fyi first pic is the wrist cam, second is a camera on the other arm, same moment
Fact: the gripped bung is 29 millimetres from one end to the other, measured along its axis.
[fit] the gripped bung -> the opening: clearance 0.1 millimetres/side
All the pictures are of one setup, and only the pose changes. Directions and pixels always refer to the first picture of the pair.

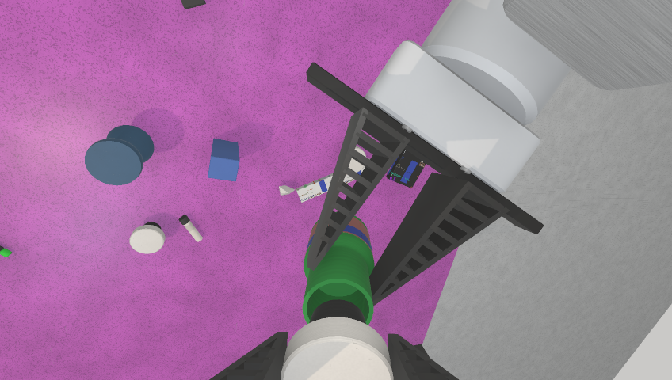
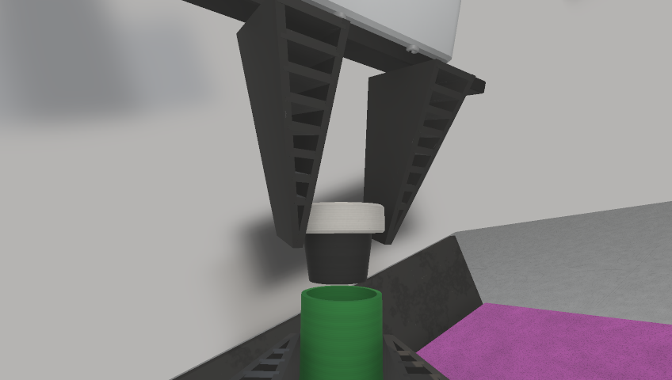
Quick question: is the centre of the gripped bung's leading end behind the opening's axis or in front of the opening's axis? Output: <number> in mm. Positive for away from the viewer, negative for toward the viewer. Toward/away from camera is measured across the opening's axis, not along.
3
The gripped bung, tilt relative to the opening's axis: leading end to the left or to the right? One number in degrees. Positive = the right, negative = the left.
-1
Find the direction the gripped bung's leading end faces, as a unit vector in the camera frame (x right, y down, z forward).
[0.01, -0.30, 0.95]

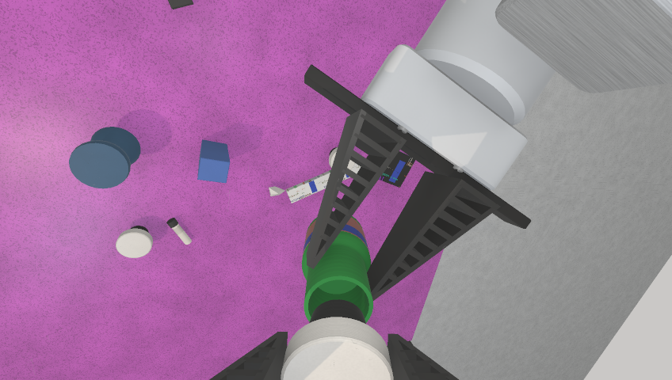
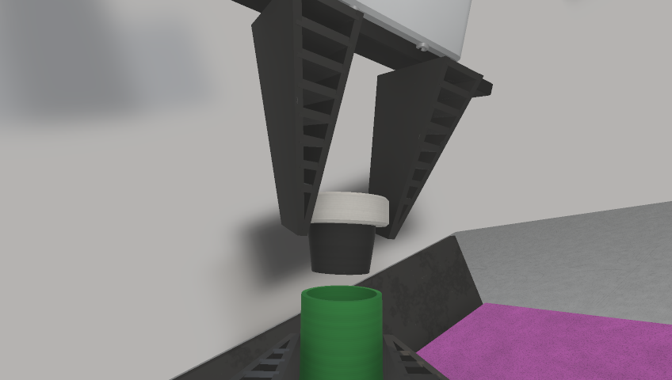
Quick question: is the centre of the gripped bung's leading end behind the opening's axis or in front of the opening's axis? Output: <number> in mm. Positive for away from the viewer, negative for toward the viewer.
2
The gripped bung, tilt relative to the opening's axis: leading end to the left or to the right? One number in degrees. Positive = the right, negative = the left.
2
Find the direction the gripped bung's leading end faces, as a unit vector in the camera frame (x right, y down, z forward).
[0.01, -0.30, 0.95]

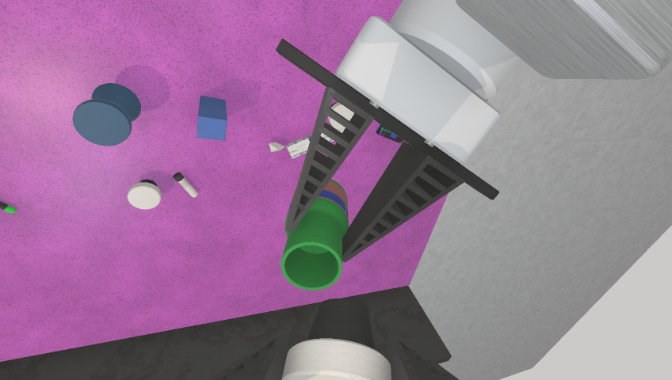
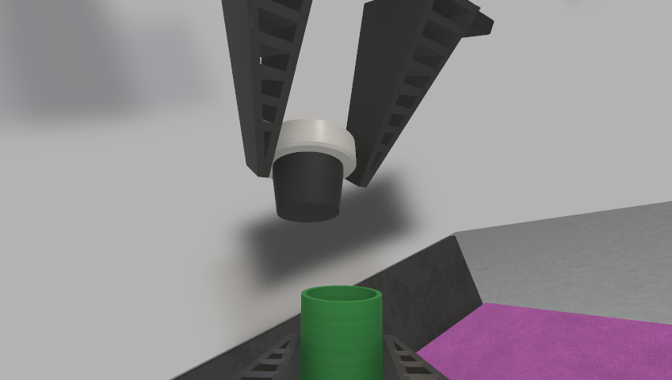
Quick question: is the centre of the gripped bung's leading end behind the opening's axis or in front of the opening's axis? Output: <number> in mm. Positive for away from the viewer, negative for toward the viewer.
-3
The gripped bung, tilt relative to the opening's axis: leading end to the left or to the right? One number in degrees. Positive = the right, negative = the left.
5
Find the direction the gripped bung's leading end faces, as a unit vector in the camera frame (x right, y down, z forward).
[0.12, -0.64, 0.76]

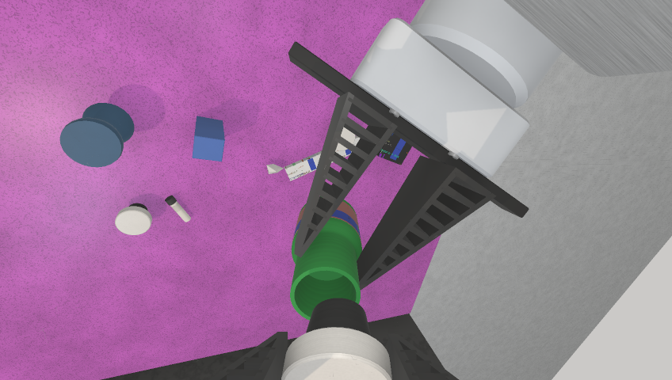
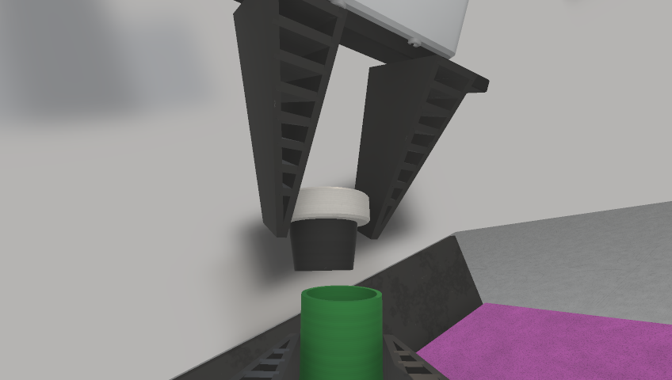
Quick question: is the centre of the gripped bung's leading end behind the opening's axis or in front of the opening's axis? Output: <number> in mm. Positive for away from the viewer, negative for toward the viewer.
4
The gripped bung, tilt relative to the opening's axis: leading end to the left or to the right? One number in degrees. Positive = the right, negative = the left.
3
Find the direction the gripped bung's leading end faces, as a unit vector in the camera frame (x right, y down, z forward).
[0.04, -0.48, 0.88]

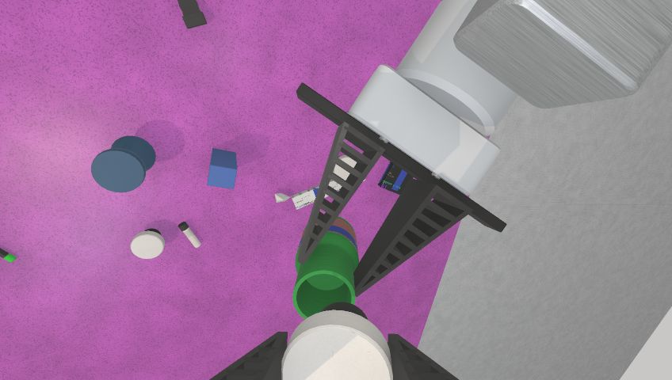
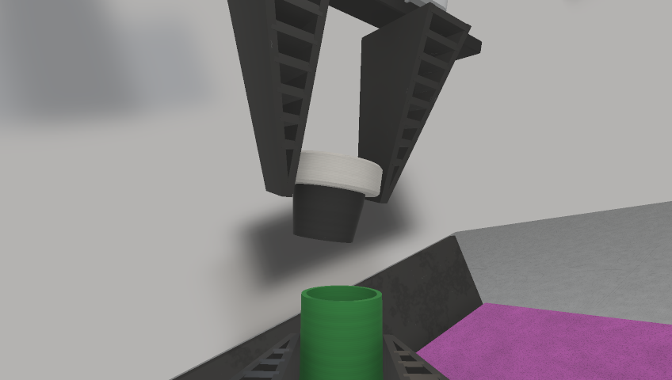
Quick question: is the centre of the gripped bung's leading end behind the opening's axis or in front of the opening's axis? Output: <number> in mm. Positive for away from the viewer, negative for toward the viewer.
-1
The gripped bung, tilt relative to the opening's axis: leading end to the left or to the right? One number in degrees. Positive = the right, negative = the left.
5
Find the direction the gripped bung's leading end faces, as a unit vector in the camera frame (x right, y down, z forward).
[0.10, -0.15, 0.98]
